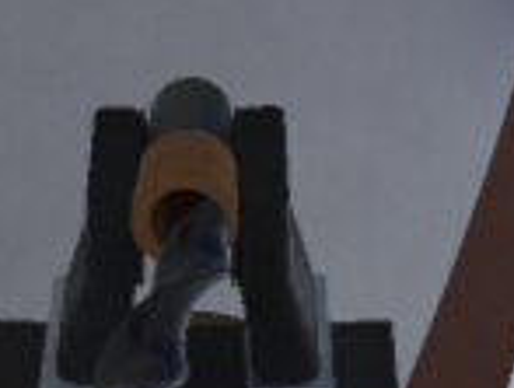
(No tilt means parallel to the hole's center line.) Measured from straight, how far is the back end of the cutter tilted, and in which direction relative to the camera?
5°, away from the camera
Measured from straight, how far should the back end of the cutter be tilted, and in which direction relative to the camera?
5°, toward the camera
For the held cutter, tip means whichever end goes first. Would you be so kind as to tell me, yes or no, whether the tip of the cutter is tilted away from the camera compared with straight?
No
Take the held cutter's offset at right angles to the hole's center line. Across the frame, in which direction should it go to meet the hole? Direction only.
left
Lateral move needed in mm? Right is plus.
-3.7 mm
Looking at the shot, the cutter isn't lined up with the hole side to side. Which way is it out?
Right
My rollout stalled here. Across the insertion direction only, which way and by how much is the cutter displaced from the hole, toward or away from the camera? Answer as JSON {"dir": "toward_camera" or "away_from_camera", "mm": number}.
{"dir": "toward_camera", "mm": 5.8}
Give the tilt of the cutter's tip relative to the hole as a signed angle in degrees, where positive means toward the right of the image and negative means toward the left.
+12°
